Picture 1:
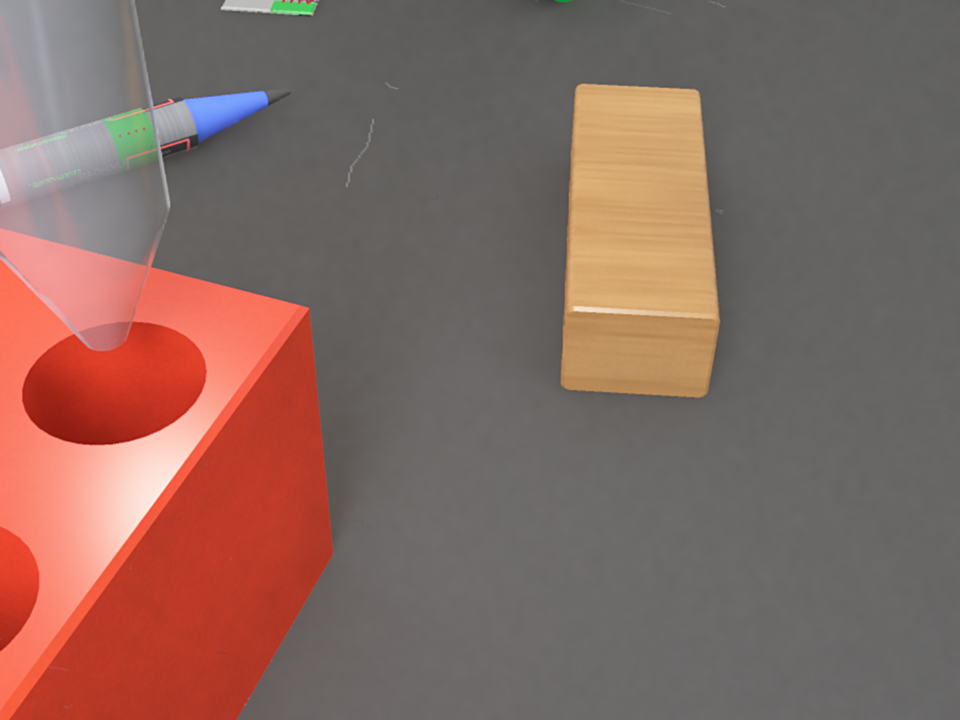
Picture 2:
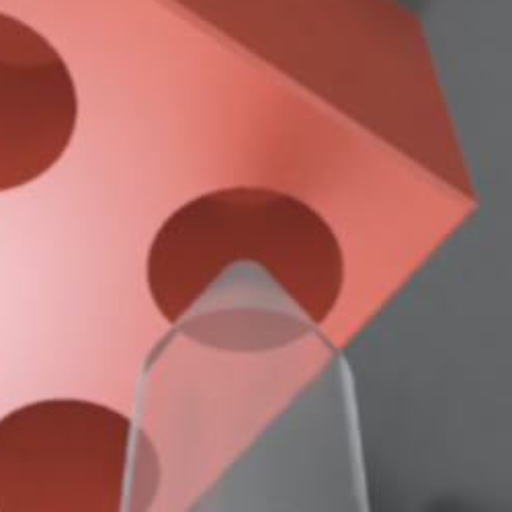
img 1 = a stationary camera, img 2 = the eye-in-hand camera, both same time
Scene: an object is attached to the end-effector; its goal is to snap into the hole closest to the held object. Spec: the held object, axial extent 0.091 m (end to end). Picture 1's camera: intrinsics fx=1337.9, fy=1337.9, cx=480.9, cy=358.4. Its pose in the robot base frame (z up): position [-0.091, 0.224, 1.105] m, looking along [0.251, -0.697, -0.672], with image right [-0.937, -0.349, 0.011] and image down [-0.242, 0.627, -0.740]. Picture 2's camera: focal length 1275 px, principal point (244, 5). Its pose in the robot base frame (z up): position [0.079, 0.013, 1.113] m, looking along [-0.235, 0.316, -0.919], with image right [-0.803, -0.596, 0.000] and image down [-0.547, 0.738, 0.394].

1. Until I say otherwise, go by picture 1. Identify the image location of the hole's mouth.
(115, 380)
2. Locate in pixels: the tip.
(105, 336)
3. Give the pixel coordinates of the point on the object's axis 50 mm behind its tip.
(38, 49)
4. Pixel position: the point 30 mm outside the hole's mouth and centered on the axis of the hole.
(78, 226)
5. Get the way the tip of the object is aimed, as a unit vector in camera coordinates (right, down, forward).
[-0.01, 0.74, 0.67]
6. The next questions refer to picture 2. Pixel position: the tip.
(244, 280)
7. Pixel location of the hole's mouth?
(245, 272)
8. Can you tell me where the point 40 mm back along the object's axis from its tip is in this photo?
(244, 497)
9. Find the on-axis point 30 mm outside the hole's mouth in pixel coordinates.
(245, 416)
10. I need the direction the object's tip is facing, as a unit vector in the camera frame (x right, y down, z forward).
[0.00, -0.39, 0.92]
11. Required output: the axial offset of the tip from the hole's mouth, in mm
6.5 mm
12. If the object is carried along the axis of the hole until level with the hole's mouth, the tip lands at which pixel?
(244, 253)
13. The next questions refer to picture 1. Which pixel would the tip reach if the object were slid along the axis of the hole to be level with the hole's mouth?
(113, 367)
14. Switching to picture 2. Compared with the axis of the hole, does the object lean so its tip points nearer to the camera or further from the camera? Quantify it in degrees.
0 deg
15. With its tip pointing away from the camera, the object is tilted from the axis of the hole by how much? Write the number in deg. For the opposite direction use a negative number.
0
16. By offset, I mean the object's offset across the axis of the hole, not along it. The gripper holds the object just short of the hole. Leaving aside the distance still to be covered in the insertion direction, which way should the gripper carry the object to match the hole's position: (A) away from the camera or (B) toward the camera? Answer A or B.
A
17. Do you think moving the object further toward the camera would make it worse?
Yes
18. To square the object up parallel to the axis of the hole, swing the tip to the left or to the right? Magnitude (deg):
0 deg
